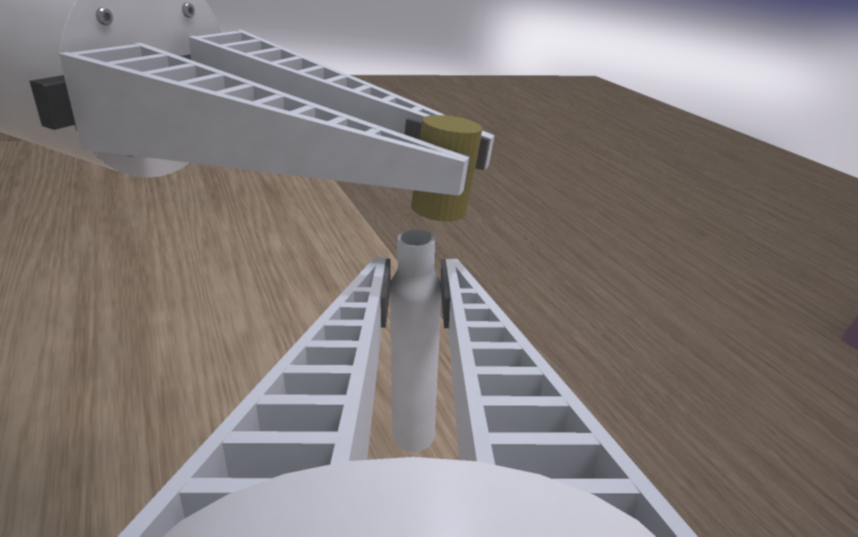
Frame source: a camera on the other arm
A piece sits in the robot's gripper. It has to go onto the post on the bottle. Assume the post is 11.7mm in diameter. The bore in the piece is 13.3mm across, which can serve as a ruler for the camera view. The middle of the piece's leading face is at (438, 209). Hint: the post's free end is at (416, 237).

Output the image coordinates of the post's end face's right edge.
(435, 238)
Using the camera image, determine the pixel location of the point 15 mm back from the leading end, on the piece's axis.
(446, 163)
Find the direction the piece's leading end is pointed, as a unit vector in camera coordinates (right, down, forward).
[-0.14, 0.85, 0.50]
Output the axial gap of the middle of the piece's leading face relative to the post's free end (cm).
0.62
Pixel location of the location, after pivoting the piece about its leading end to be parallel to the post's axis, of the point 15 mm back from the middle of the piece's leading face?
(440, 164)
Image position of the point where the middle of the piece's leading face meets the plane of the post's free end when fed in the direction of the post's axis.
(437, 226)
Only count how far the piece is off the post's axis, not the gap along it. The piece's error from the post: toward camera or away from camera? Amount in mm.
Away from camera, 7.4 mm.
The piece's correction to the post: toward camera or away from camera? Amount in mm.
Toward camera, 7.4 mm.
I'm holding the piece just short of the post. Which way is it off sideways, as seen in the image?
Right.
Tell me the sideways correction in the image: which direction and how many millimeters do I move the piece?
Left, 6.7 mm
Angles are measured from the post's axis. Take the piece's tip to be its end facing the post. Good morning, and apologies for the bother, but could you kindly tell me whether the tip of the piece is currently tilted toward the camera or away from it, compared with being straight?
Toward
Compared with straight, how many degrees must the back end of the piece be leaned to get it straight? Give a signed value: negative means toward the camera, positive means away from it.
-3°
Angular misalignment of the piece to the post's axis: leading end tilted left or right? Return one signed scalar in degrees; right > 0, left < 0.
-7
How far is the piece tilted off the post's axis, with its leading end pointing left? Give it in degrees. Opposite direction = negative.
7
